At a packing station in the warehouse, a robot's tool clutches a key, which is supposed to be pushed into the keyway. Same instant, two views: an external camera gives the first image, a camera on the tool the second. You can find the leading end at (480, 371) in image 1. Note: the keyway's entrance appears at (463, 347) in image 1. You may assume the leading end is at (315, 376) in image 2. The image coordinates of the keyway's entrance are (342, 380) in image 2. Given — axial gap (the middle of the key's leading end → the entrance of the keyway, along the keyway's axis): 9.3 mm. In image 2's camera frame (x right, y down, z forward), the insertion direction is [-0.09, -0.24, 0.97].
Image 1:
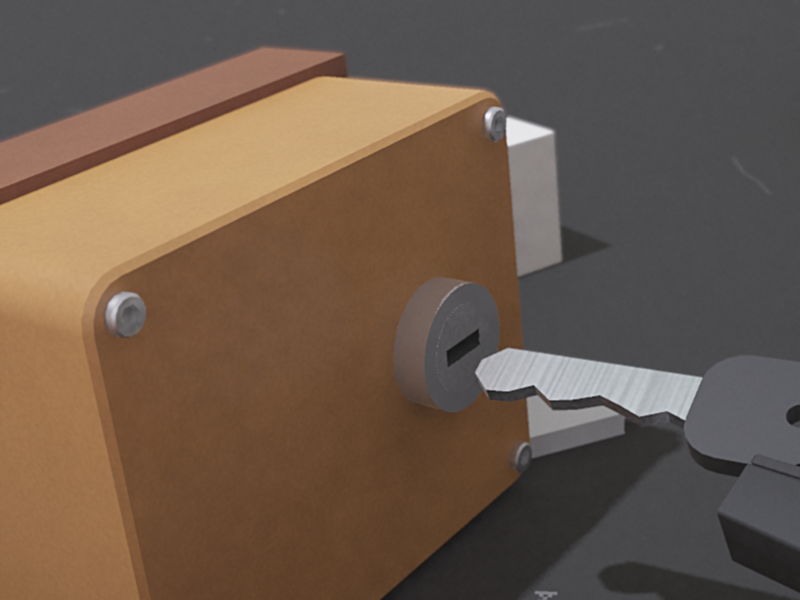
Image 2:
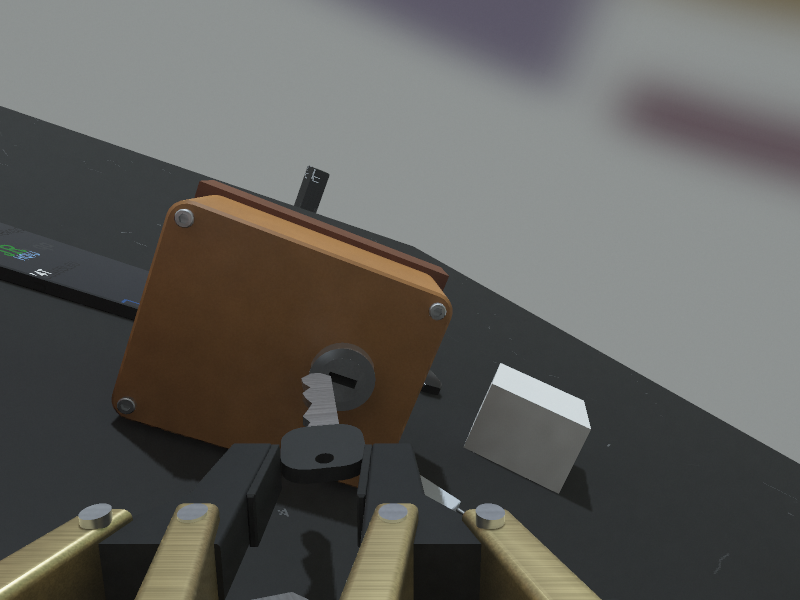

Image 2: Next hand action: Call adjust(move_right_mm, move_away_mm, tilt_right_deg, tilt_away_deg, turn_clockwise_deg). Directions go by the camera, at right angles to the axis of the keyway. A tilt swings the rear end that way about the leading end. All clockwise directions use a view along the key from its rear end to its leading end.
adjust(8.0, 4.0, -6, -1, 22)
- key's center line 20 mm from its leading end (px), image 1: (606, 392)
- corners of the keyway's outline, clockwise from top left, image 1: (445, 351), (478, 328), (480, 344), (447, 367)
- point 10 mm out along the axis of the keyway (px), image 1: (517, 359)
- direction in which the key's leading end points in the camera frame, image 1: [-0.85, -0.12, 0.51]
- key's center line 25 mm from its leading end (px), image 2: (319, 416)
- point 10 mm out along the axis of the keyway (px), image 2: (341, 392)
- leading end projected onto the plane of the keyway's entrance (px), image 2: (317, 365)
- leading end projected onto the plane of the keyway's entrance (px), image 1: (429, 359)
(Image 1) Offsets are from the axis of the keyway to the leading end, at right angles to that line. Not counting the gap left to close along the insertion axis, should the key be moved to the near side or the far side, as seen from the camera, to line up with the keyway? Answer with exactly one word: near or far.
far
